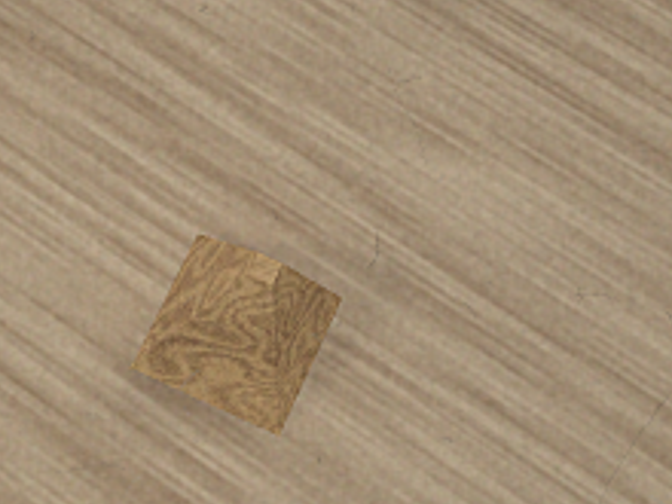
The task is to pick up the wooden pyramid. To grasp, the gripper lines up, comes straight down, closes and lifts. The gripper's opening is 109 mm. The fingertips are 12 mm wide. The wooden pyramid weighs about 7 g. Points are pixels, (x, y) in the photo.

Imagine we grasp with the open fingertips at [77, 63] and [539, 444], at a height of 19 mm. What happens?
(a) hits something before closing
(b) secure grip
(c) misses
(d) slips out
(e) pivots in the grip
d
